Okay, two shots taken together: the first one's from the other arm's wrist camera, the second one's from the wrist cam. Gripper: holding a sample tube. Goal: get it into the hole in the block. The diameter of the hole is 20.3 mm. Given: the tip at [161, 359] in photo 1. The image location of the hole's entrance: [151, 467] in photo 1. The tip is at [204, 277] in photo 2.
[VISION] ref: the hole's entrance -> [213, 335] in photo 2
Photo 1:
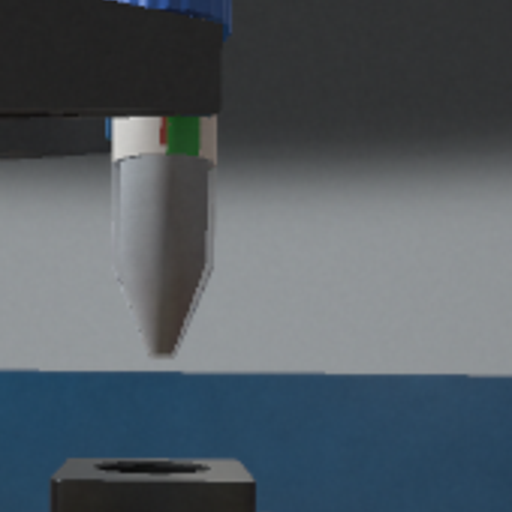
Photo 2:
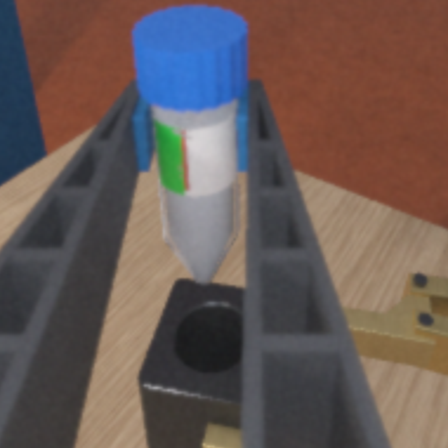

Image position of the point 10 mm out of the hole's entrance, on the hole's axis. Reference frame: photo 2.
[211, 309]

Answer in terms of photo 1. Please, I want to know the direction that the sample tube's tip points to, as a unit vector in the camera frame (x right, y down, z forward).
[-0.01, 0.99, 0.11]

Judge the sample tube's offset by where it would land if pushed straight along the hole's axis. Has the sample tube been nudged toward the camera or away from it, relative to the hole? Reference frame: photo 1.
Away from it

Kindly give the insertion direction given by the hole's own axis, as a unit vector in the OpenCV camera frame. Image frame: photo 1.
[-0.01, 0.99, 0.11]

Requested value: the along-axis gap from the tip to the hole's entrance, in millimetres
19.7 mm

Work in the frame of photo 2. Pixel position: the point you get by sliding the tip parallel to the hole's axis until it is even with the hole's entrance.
[206, 329]

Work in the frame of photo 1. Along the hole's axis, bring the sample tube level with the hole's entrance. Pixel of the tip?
[159, 465]

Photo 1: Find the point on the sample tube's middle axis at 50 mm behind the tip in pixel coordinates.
[165, 75]

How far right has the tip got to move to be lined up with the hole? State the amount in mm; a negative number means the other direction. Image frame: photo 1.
-1.5

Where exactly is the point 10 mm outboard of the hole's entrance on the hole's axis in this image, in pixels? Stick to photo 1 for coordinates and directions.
[152, 412]

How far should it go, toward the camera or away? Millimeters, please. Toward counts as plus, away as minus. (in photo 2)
+2.0 mm

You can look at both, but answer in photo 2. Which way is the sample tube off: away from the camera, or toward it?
away
